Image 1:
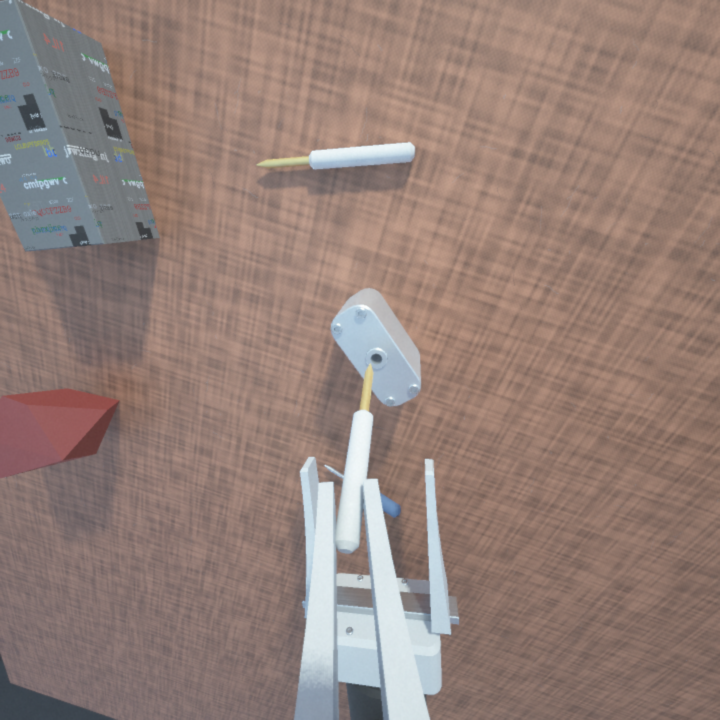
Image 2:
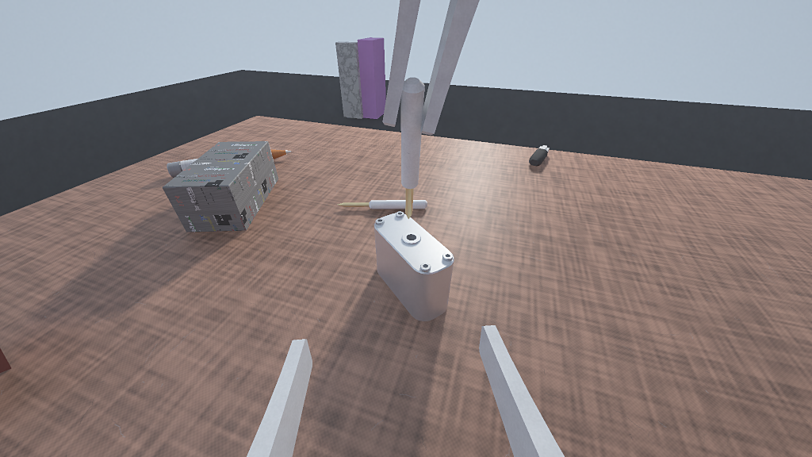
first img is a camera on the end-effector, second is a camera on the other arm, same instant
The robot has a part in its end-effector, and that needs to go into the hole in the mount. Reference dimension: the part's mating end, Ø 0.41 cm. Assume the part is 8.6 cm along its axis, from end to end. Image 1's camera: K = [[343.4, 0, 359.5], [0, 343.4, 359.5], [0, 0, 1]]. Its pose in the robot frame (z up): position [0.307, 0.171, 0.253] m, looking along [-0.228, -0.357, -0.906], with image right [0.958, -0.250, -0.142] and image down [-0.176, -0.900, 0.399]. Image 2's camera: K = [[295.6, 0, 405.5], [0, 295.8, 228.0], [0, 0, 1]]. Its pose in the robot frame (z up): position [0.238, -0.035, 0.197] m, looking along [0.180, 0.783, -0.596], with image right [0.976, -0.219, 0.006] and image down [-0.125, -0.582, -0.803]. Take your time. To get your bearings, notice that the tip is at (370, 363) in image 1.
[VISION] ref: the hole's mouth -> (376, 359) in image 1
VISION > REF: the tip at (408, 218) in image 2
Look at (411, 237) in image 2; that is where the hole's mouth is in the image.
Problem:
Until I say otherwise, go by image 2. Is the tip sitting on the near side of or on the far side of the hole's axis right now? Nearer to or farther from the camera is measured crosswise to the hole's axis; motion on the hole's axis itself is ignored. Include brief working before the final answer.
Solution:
Image 2: tip at (408, 218), hole at (411, 237)
Image 1: tip at (370, 363), hole at (376, 359)
Let g be the gap along the axis, d the offset away from image 2's camera, and s the offset to the right in image 2
s ≈ -1.8 mm
In image 2 it looks 11.0 mm out along the axis: 0.79 g + 0.62 d = 11.0
In image 1 it looks 3.1 mm out along the axis: 0.41 g - 0.89 d - 0.2 s = 3.1
Solving: g = 12.0 mm, d = 2.5 mm
Final answer: Far side

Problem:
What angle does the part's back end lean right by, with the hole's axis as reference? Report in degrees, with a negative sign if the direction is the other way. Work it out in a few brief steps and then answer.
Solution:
Tip at (408, 218)
50 mm back along its center line: (410, 156)
If it were straight, that would be at (409, 135)
The difference has a component of 1.2 px right
At about 2.11 px/mm, that's 1.2 / 2.11 = 0.6 mm
Its back end leans asin(0.6 / 50) = 1° that way, so its tip points left
Final answer: 1

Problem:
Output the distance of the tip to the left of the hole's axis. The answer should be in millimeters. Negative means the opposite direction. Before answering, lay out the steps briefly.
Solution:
Tip at (408, 218), hole at (411, 237)
Gap along the axis ≈ 12.1 mm
Pushed straight in, it lands at (408, 234)
Its miss has a component of 3.0 px left
Scale that way ≈ 1.62 px/mm
Offset = 3.0 / 1.62 = 1.9 mm
Final answer: 1.9

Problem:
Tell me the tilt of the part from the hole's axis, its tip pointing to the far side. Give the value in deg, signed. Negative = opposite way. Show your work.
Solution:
If it were straight, the part would be seen about 55° from end-on
It's seen about 34° from end-on
Its back end leans 55 - 34 = 21° to the near side, so its tip points to the far side
Final answer: 21
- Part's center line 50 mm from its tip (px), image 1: (358, 452)
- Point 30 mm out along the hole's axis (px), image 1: (369, 385)
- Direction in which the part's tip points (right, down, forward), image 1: [0.12, -0.70, 0.70]
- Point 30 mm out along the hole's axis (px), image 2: (412, 194)
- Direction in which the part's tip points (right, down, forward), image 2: [-0.01, 0.54, 0.84]
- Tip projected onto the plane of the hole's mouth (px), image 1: (373, 354)
